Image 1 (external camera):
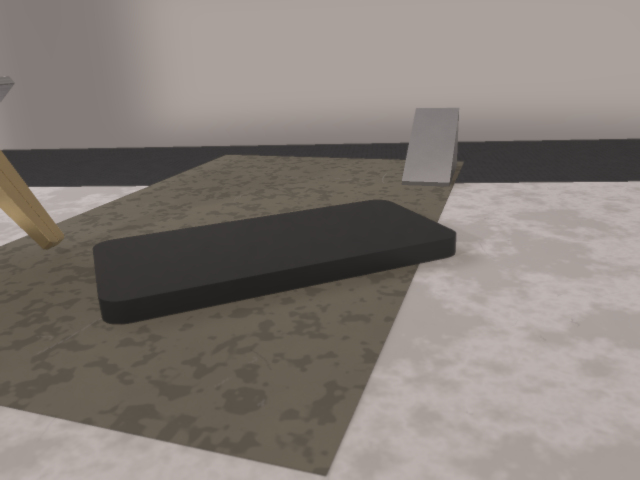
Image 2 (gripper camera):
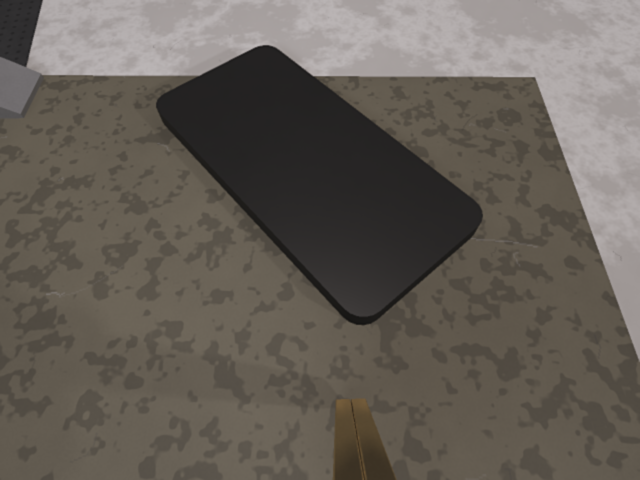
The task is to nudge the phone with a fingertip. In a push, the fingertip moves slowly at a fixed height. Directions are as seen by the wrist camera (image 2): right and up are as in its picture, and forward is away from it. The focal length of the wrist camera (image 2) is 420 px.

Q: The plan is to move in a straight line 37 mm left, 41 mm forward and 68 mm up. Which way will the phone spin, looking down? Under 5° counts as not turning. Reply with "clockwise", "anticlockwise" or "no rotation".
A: no rotation

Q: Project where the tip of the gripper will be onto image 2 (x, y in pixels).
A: [262, 219]

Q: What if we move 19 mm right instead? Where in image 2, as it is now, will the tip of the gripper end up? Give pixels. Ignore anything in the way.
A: [403, 406]

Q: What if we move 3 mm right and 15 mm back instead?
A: [363, 424]
